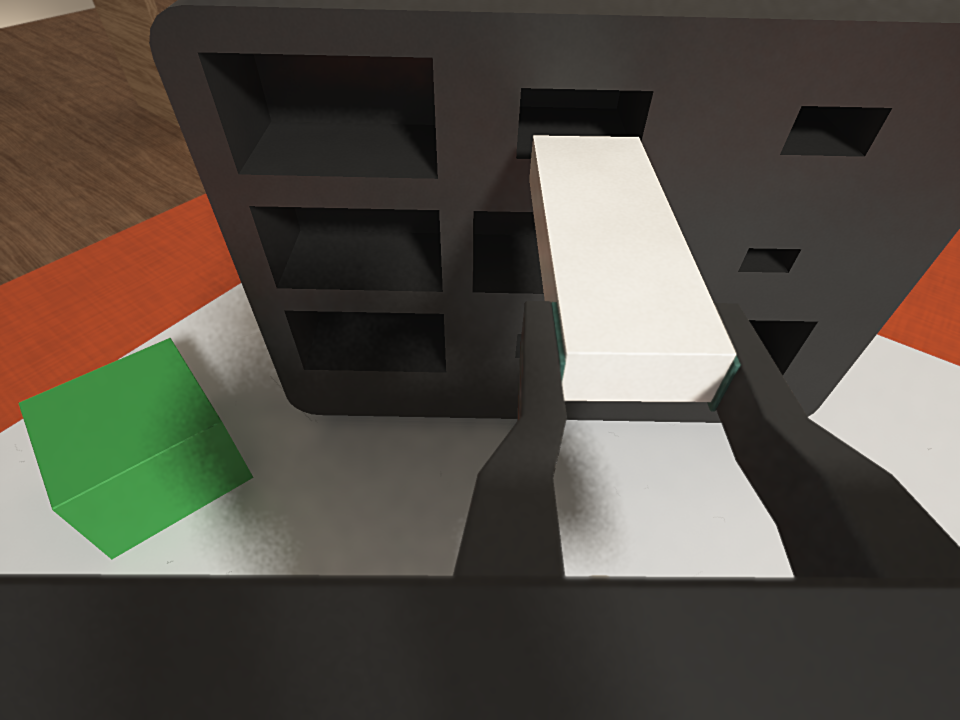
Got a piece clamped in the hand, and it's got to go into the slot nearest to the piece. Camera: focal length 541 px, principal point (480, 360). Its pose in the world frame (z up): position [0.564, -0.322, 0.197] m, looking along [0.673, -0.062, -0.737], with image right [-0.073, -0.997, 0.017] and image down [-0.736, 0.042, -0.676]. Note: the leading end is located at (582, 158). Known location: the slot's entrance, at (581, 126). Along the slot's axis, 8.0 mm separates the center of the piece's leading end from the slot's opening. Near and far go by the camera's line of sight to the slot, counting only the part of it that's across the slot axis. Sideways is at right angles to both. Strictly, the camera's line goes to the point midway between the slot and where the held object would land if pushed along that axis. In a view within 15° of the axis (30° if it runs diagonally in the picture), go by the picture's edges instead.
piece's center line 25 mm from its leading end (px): (597, 212)
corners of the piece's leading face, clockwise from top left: (533, 135), (638, 136), (628, 180), (529, 179)
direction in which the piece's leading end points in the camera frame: [0.00, -0.73, 0.68]
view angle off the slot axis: 26°
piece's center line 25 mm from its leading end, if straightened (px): (595, 213)
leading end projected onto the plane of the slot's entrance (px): (578, 144)
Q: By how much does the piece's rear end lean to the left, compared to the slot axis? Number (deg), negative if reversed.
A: -1
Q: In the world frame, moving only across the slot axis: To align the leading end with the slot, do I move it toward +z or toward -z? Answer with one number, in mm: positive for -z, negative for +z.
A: -4.7
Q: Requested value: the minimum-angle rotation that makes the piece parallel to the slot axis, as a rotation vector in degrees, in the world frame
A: [0, 0, -1]
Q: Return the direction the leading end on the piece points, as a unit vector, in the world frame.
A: [1.00, -0.07, -0.01]
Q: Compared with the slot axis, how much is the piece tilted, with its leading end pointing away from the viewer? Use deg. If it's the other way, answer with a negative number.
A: 0
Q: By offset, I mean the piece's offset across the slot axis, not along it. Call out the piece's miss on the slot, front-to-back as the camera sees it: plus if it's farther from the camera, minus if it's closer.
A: +4.3 mm
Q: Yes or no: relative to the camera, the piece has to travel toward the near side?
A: Yes
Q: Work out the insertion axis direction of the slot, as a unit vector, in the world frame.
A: [1.00, -0.08, 0.00]
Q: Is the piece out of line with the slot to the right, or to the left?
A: left
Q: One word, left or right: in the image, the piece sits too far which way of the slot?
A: left
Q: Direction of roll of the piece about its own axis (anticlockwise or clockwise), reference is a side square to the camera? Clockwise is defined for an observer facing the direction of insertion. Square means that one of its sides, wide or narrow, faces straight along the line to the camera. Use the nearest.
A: clockwise
